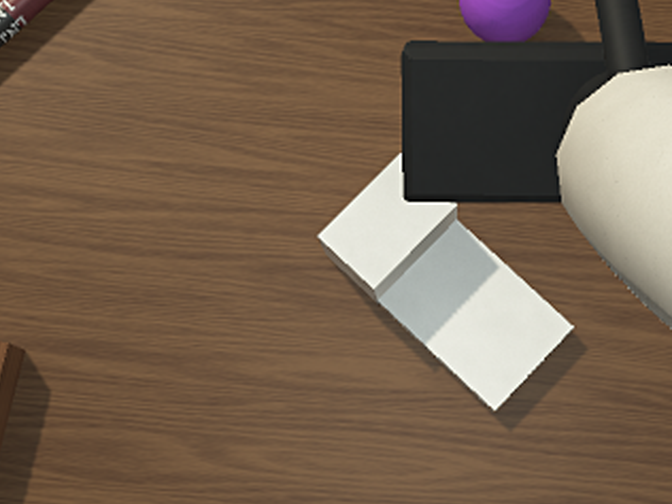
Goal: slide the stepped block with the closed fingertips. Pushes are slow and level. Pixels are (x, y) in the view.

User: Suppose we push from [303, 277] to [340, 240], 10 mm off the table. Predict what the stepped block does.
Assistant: It slides, and turns clockwise by about 10° (seen from above).
